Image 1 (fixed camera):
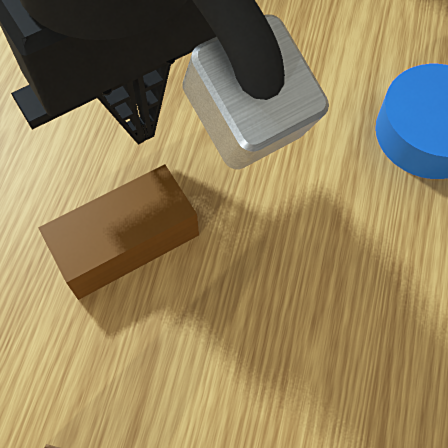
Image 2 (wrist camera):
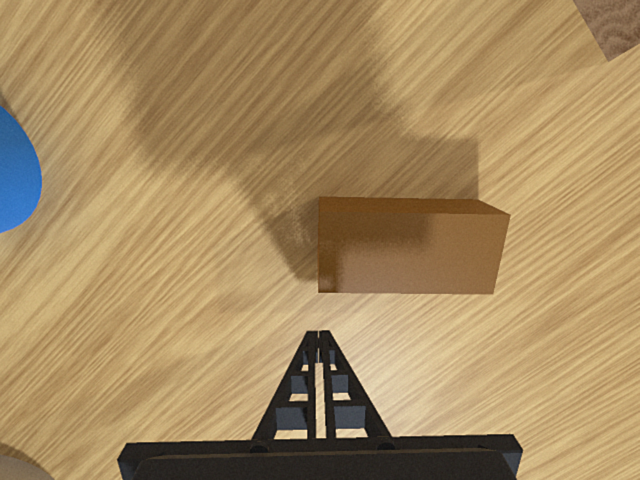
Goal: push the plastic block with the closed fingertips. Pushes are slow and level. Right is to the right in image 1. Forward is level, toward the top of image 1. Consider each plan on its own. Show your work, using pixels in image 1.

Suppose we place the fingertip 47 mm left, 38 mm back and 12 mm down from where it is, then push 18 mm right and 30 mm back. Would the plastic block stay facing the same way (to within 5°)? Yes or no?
Center of mass: (121, 231)
Path: (60, 203) to (85, 251)
Looking along the push, its line passes 22 mm right of the center of mass.
Pushing on the right turns it counterclockwise.
Answer: No

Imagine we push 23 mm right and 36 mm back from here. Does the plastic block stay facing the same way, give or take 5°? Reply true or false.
Center of mass: (121, 231)
Path: (143, 136) to (180, 191)
Looking along the push, its line passes 38 mm left of the center of mass.
Pushing on the left turns it clockwise.
Answer: false
